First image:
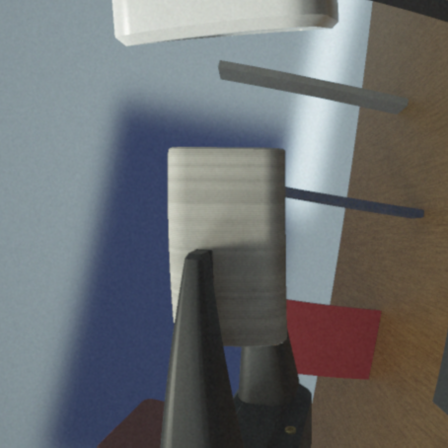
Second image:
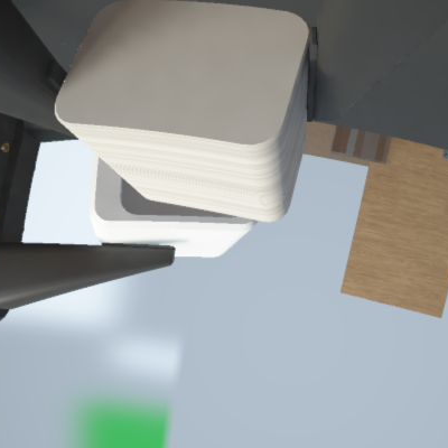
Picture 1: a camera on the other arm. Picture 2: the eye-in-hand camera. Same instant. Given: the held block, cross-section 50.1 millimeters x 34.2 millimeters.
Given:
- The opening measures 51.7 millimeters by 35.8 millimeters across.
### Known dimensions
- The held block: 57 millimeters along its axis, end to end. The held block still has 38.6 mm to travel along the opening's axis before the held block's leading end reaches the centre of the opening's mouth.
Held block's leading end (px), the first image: (231, 152)
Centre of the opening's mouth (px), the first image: (243, 33)
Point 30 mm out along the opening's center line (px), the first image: (251, 131)
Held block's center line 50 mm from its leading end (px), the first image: (233, 298)
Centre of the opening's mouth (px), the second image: (185, 173)
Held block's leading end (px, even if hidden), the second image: (220, 160)
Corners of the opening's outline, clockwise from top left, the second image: (125, 131), (248, 139), (248, 218), (118, 214)
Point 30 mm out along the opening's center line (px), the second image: (197, 143)
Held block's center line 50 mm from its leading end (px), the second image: (184, 78)
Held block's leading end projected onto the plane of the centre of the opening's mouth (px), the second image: (200, 196)
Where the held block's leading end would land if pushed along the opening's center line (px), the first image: (220, 36)
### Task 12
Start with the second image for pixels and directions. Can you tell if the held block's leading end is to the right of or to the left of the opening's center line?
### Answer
Right
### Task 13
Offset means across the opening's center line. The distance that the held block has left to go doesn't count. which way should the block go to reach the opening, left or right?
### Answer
left
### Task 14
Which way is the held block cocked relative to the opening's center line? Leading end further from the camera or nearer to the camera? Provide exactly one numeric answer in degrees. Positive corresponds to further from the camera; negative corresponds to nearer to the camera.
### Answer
8
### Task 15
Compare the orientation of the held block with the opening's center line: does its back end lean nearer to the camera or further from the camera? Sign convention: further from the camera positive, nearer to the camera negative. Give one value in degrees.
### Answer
-8
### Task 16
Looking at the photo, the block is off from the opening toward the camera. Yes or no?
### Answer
Yes
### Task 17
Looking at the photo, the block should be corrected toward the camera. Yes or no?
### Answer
No
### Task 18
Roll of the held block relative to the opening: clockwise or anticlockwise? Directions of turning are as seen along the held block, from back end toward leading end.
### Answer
Clockwise
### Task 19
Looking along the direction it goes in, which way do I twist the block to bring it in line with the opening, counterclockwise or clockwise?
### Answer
Twist it 14° counterclockwise.
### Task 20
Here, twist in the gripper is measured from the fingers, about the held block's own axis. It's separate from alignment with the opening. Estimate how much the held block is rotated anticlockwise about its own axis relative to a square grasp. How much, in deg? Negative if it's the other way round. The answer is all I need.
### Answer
-14
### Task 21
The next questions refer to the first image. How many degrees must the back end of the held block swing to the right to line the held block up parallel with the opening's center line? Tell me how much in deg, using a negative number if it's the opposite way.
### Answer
7
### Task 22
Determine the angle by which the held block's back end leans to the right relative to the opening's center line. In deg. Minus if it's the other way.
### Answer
-7
